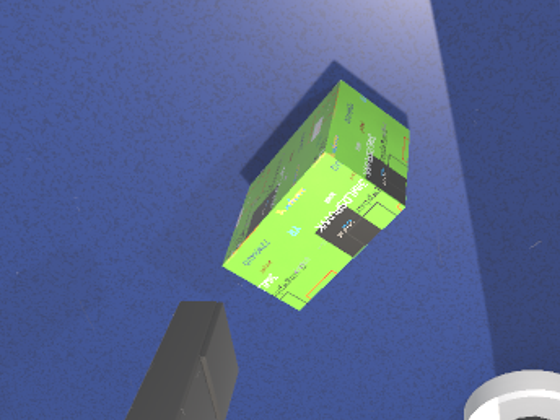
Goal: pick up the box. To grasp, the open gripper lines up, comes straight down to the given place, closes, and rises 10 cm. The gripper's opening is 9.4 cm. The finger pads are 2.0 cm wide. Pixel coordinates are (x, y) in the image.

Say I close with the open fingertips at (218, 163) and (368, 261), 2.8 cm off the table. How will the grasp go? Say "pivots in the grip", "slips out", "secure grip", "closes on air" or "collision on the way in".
secure grip
